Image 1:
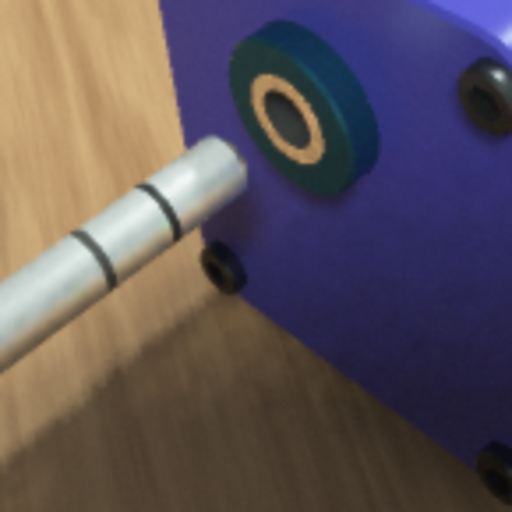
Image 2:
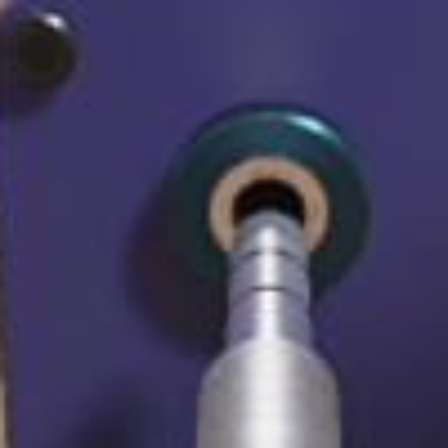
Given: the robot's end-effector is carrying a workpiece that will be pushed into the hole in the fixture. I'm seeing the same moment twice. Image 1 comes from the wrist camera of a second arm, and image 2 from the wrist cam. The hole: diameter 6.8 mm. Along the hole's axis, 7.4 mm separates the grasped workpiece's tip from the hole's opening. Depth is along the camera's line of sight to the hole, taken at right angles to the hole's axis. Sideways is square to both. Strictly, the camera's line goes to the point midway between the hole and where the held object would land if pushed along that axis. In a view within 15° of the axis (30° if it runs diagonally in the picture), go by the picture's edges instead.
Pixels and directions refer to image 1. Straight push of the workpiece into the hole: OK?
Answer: Yes. It's lined up and straight, so slide it straight in.

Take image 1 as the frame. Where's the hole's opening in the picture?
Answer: (286, 119)

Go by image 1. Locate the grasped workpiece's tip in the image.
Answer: (231, 159)

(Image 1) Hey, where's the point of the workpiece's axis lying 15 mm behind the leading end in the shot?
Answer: (107, 249)

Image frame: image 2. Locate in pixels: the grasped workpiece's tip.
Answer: (268, 244)

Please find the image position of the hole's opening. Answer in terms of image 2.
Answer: (268, 213)

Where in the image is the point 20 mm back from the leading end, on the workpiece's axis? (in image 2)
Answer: (268, 342)

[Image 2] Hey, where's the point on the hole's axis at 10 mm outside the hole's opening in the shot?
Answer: (268, 255)

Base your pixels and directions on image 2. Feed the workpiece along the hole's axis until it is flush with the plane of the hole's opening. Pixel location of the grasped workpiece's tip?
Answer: (268, 213)

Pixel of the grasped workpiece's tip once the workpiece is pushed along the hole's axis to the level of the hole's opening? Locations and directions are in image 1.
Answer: (286, 119)
